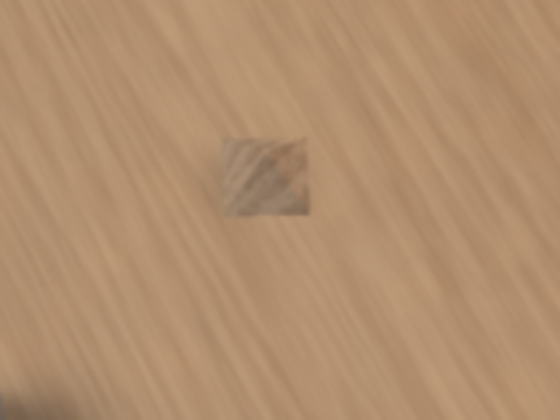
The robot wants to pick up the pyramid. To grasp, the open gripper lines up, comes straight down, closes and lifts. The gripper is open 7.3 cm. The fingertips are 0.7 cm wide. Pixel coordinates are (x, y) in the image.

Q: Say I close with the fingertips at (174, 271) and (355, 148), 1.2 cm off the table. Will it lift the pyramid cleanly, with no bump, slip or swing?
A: No
